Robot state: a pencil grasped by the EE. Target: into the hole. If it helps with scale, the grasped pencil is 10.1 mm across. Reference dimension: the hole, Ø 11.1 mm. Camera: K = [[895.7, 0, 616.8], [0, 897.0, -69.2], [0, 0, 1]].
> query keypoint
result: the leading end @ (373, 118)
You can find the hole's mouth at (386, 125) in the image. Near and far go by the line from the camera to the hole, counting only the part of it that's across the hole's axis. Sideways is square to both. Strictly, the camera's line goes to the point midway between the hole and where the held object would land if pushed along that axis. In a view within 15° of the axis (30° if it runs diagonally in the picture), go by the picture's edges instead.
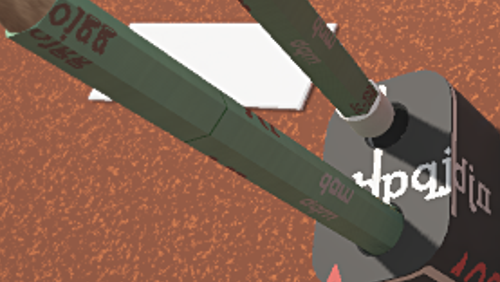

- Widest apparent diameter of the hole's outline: 49 px
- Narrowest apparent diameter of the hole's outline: 35 px
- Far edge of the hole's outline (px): (373, 114)
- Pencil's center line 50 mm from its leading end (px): (295, 24)
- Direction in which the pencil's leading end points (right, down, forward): [0.06, 0.53, 0.85]
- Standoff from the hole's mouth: 2.2 mm
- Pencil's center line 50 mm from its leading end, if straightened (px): (234, 6)
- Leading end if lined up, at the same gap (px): (381, 121)
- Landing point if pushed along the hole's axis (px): (378, 122)
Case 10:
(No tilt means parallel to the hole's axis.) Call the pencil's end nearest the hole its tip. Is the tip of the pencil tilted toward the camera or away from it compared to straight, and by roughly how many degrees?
Away from the camera, 16°
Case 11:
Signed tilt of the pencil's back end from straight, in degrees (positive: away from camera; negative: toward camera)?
-16°
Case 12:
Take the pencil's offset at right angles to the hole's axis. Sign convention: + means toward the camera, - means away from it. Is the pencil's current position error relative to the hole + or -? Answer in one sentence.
The error is -.
